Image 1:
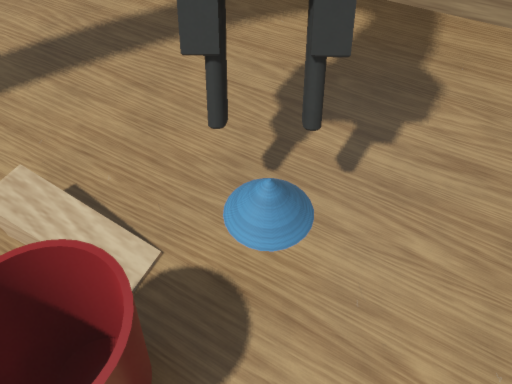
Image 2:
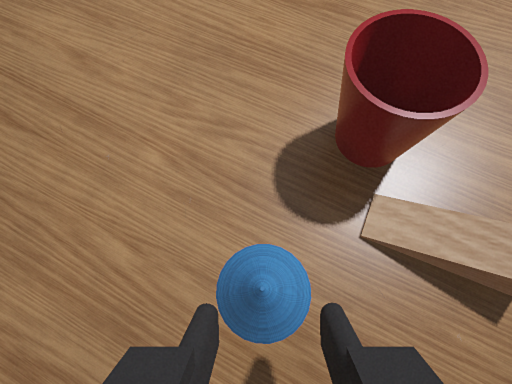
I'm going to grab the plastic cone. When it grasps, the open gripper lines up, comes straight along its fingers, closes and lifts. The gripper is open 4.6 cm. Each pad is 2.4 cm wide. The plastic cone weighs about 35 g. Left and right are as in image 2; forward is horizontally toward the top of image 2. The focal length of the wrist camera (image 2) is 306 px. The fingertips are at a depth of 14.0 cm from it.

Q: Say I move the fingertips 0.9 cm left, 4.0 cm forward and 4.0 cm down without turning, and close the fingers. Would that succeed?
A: No.

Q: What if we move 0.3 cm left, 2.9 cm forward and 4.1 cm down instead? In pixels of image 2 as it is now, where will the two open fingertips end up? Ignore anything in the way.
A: (226, 271) and (301, 270)

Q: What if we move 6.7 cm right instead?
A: (365, 327) and (469, 327)

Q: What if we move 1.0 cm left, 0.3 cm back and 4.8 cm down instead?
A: (214, 326) and (291, 326)
